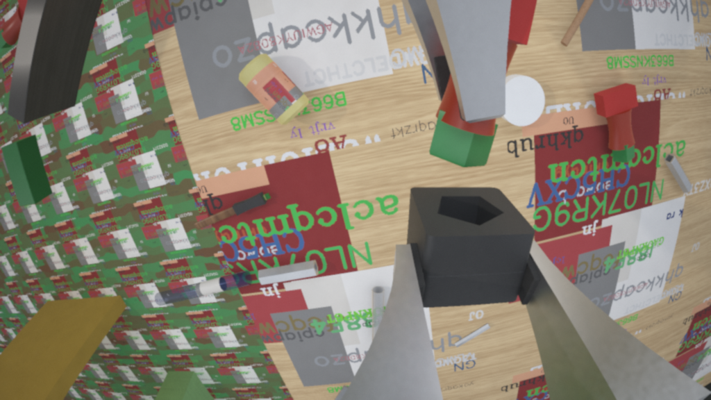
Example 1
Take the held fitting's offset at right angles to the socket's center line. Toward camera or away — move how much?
16.7 mm toward the camera.
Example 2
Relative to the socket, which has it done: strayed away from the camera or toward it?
away
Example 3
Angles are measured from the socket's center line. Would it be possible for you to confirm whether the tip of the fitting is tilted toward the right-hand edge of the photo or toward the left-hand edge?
It is tilted toward the left-hand edge.
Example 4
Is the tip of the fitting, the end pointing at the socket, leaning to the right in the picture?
No
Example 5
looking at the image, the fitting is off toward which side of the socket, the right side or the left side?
the left side
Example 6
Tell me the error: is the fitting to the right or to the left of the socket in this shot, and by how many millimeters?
To the left, 6.1 millimeters
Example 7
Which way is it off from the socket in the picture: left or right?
Left
